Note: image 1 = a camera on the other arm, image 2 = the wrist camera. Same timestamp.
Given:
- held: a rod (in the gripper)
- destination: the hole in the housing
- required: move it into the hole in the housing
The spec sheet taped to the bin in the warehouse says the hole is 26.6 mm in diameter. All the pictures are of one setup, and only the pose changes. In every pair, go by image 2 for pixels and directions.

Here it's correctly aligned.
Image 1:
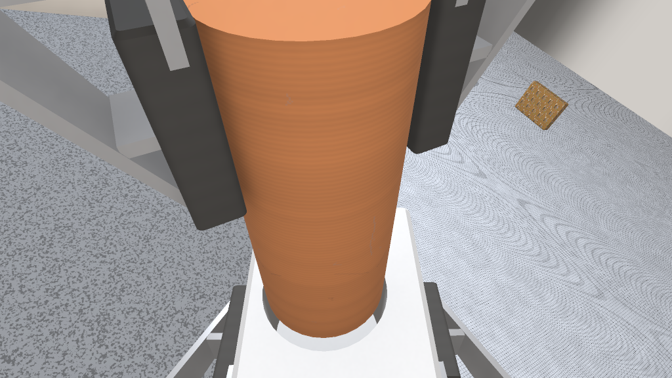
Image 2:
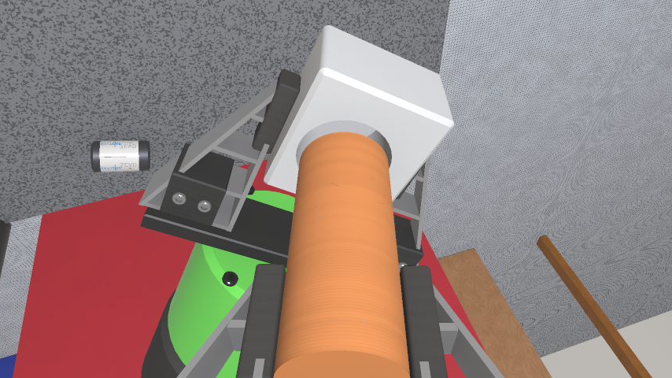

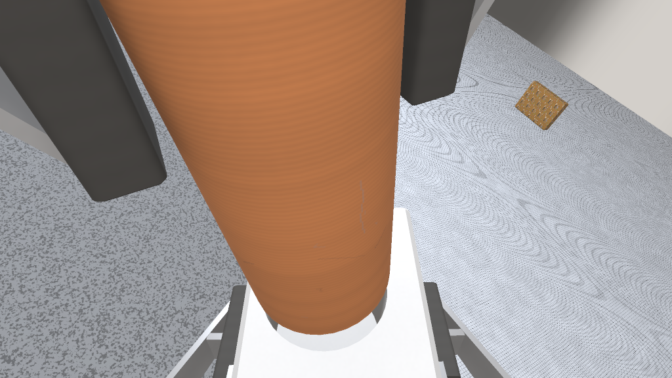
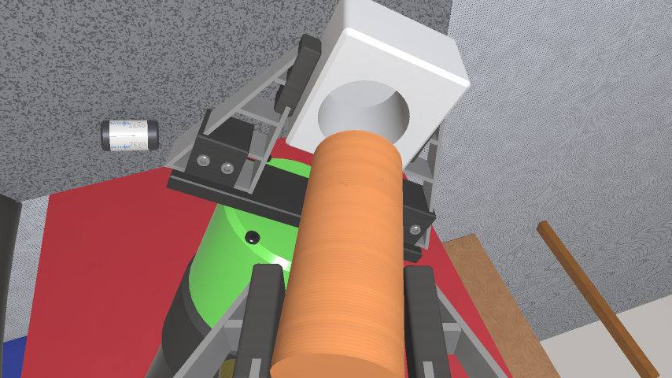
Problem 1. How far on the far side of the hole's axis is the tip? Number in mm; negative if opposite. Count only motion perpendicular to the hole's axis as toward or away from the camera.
3.5
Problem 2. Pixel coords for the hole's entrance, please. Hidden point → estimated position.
(363,119)
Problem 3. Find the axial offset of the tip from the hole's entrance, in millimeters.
15.3 mm

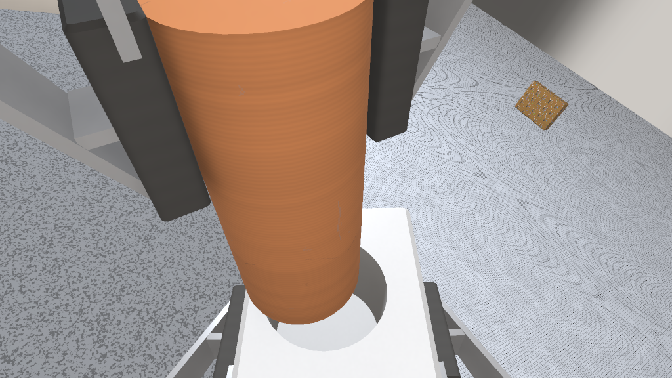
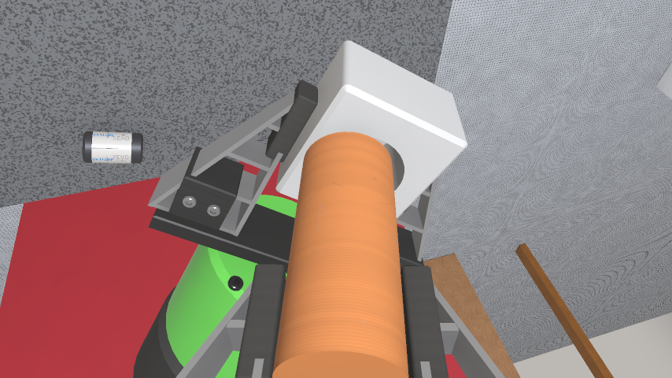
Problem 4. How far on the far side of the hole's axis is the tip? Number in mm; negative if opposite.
-4.9
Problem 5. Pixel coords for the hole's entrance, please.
(357,172)
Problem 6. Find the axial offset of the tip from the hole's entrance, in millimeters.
3.0 mm
